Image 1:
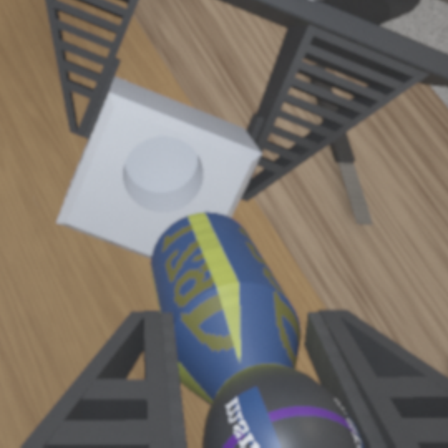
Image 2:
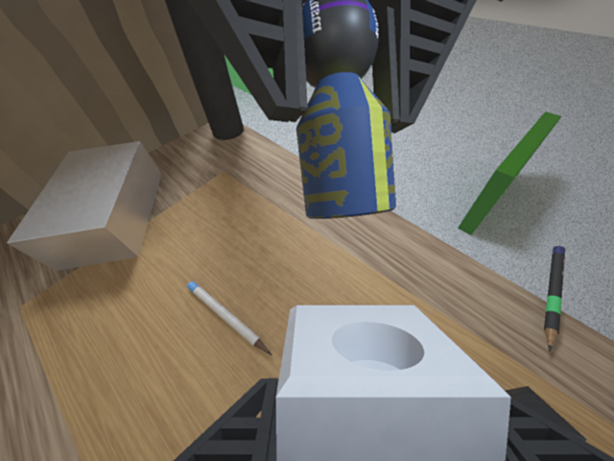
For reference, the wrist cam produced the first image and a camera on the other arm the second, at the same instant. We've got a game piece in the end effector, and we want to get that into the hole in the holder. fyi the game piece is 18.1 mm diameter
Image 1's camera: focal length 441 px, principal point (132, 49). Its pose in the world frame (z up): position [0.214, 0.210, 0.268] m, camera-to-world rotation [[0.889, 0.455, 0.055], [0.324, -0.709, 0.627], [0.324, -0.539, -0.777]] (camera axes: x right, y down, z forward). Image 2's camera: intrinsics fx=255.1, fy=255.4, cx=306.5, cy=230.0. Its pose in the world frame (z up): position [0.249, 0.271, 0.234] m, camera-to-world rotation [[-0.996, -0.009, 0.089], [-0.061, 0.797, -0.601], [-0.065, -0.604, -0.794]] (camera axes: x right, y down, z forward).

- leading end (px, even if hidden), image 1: (202, 258)
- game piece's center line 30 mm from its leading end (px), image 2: (335, 57)
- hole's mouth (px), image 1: (163, 175)
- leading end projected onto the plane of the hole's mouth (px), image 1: (185, 186)
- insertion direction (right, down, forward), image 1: [0.02, -0.15, 0.99]

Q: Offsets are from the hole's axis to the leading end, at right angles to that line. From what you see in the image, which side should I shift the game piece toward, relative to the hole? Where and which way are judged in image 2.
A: The right
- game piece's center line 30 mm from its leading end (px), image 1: (273, 438)
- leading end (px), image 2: (350, 213)

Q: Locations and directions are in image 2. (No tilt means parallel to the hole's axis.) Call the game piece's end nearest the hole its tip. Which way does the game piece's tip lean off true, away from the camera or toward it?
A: Away
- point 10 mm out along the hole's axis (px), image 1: (165, 195)
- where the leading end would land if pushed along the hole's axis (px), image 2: (347, 340)
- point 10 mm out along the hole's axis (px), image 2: (377, 296)
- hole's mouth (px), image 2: (376, 342)
